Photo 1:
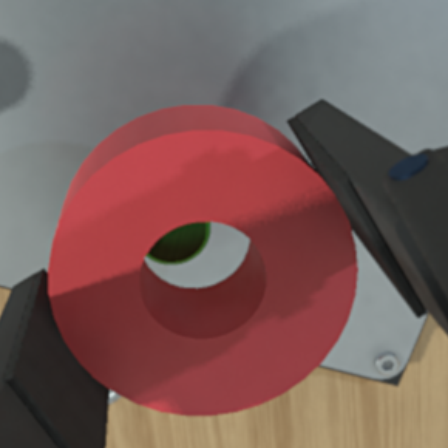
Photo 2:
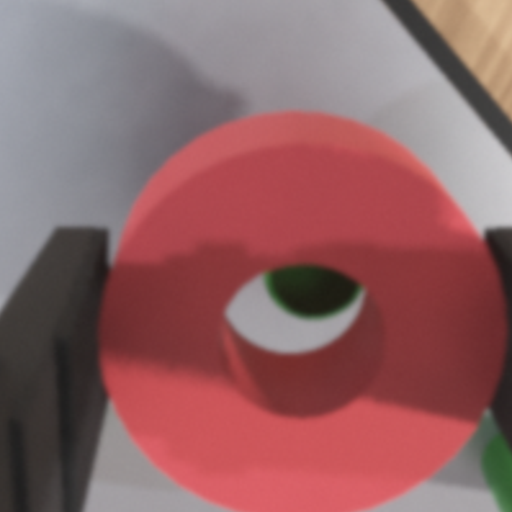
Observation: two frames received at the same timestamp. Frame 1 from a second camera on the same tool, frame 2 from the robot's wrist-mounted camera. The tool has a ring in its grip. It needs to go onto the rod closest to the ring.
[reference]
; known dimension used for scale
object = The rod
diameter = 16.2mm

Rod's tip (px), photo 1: [171, 230]
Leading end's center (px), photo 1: [194, 236]
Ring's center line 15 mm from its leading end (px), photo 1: [199, 266]
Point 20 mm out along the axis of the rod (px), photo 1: [176, 267]
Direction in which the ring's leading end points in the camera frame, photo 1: [0.00, -0.30, 0.95]
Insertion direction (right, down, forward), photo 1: [0.00, -0.30, 0.95]
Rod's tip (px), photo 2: [315, 274]
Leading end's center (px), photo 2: [291, 285]
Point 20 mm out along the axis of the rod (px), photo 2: [328, 322]
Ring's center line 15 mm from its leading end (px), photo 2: [298, 323]
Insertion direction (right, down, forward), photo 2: [0.00, -0.30, 0.95]
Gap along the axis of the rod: 7.8 mm
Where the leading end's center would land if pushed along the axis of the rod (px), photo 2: [288, 268]
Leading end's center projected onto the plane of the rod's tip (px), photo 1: [191, 223]
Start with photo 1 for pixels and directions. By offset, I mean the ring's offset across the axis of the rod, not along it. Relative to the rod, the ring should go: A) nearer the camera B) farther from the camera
B
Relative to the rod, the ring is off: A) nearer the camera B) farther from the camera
A
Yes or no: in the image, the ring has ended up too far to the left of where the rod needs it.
No
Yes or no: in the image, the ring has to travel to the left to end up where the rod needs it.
Yes
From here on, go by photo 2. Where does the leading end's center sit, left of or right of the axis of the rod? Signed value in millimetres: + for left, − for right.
3.9
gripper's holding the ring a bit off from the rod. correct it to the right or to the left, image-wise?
to the right
